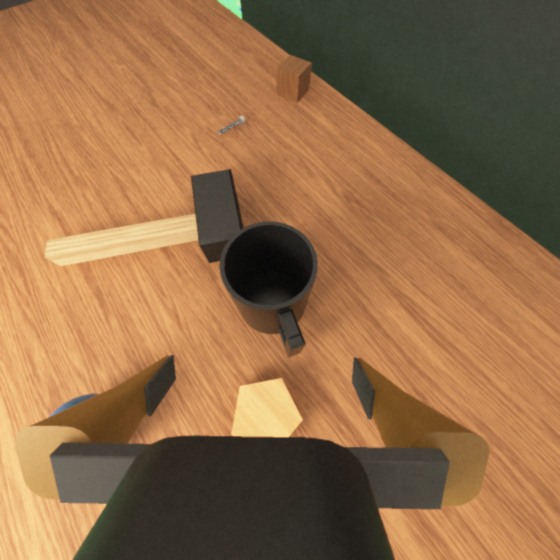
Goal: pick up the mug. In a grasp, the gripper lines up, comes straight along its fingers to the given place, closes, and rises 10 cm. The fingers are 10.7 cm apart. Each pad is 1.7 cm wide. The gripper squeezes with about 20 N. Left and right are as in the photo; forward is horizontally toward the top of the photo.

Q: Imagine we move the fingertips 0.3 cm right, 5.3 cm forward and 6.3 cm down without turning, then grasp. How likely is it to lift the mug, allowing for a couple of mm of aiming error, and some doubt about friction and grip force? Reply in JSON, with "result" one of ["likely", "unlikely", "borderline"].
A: {"result": "borderline"}

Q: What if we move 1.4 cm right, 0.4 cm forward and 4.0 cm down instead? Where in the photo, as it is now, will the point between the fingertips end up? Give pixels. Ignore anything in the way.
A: [285, 365]

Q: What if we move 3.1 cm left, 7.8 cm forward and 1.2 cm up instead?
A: [218, 245]

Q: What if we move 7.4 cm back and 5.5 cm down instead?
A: [265, 485]

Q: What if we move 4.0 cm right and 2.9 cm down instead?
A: [322, 370]
